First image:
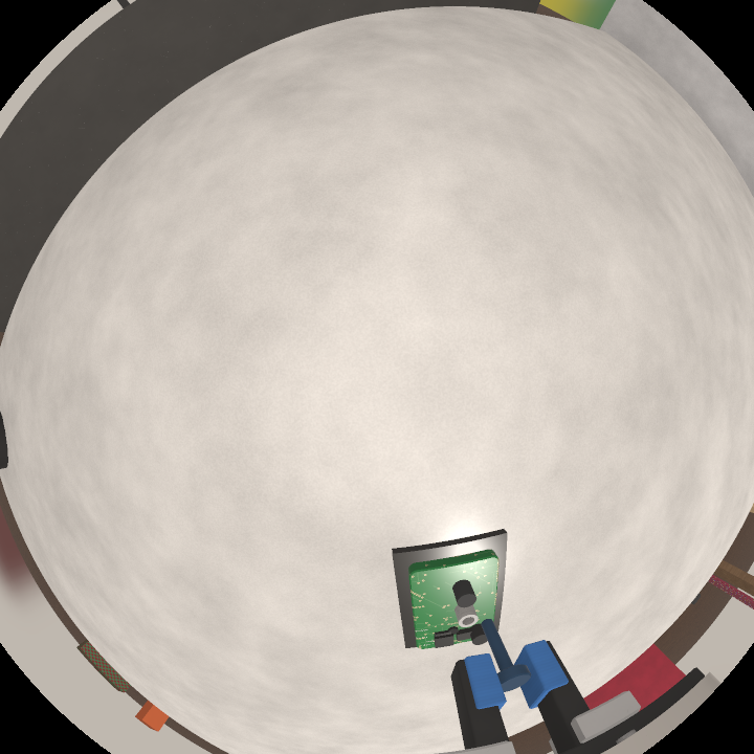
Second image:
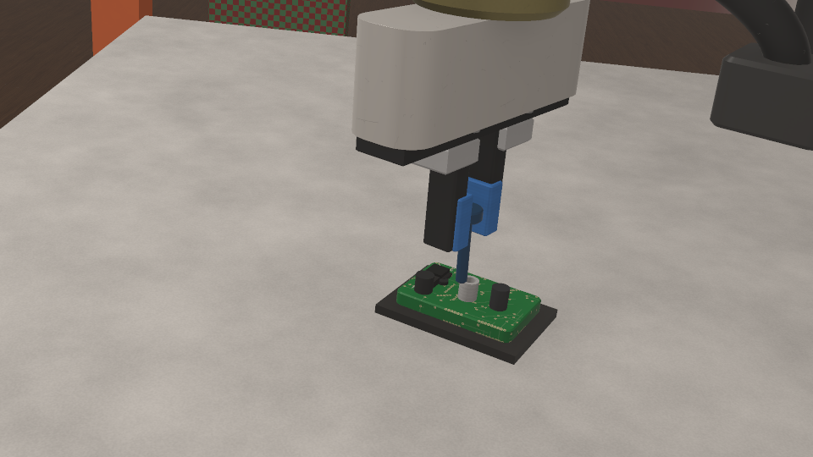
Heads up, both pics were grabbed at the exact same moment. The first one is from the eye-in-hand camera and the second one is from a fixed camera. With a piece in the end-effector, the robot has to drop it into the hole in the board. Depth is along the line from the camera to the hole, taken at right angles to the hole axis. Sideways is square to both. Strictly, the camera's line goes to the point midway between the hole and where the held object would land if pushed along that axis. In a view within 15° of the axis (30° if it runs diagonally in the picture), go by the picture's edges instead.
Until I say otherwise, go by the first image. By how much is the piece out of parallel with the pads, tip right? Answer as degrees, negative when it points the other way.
-2
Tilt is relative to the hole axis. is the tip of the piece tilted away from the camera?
no
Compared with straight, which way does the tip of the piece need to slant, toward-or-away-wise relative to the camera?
Away from the camera
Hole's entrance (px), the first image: (468, 621)
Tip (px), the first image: (486, 621)
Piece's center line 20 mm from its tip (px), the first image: (503, 660)
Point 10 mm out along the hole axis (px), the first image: (474, 639)
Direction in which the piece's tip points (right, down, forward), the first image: [0.00, -0.02, 1.00]
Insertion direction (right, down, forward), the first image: [0.03, 0.02, 1.00]
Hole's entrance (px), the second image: (469, 279)
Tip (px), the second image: (461, 281)
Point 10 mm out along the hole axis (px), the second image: (473, 256)
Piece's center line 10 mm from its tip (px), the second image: (463, 257)
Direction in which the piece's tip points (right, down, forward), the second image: [-0.05, 0.90, 0.43]
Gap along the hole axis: 1.7 mm
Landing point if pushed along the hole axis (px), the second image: (460, 285)
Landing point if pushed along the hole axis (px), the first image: (485, 618)
